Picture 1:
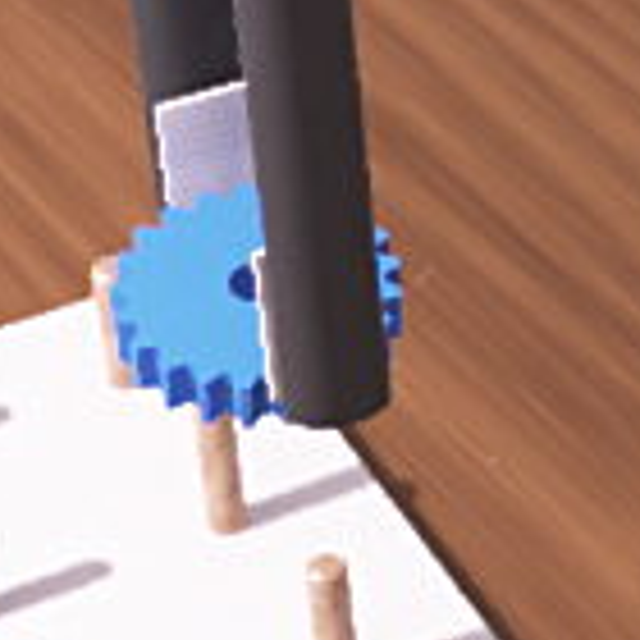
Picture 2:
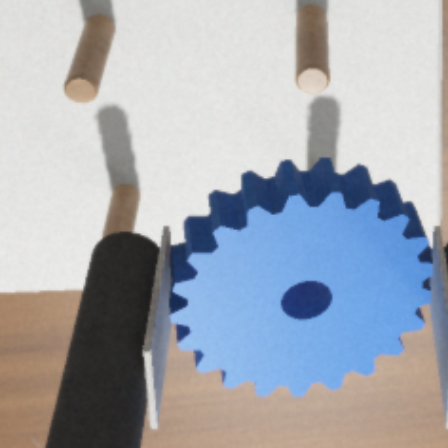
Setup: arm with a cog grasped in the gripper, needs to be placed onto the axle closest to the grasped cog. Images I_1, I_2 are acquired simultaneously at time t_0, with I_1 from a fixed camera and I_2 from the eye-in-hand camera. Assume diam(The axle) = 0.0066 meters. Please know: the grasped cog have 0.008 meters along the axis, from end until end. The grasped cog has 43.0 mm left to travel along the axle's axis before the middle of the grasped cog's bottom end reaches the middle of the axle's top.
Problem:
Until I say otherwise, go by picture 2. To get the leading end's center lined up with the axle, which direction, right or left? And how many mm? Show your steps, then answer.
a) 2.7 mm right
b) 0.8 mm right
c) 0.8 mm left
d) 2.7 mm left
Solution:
Leading end at (297, 262), axle at (312, 81)
Gap along the axis ≈ 43.0 mm
Pushed straight on, it lands at (298, 102)
Its miss has a component of 14.4 px left
Scale that way ≈ 5.35 px/mm
Offset = 14.4 / 5.35 = 2.7 mm
Answer: a

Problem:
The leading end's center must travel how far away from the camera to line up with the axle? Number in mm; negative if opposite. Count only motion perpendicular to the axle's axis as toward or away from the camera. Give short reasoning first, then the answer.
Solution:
Picture 2: leading end at (297, 262), axle at (312, 81)
Picture 1: leading end at (258, 323), axle at (325, 563)
Let g be the gap along the axis, d the offset away from picture 2's camera, and s the offset to the right in picture 2
s ≈ -2.7 mm
In picture 2 it looks 27.7 mm out along the axis: 0.55 g + 0.83 d + 0.01 s = 27.7
In picture 1 it looks 34.0 mm out along the axis: 0.77 g - 0.18 d - 0.61 s = 34.0
Solving: g = 43.1 mm, d = 4.8 mm
Answer: -4.8

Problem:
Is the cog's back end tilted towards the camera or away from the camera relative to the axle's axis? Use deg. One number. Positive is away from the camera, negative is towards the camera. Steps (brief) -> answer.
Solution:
Leading end at (297, 262)
10 mm back along its center line: (308, 310)
If it were straight, that would be at (297, 310)
The difference has a component of 0.6 px away from the camera
At about 5.09 px/mm, that's 0.6 / 5.09 = 0.1 mm
Its back end leans asin(0.1 / 10) = 1° that way, so its leading end points towards the camera
Answer: +1
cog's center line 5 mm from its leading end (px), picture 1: (256, 297)
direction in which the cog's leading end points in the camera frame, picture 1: [0.03, 0.76, 0.65]
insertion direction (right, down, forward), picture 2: [0.00, -0.46, 0.89]
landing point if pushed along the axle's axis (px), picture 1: (288, 563)
